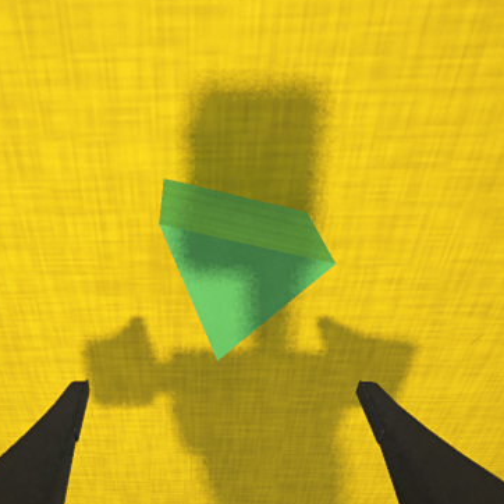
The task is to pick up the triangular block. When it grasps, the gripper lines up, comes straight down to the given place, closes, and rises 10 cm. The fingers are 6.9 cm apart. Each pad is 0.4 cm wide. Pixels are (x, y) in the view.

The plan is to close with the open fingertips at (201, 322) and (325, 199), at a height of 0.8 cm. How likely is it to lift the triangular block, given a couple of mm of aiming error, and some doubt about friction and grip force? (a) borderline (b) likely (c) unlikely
b
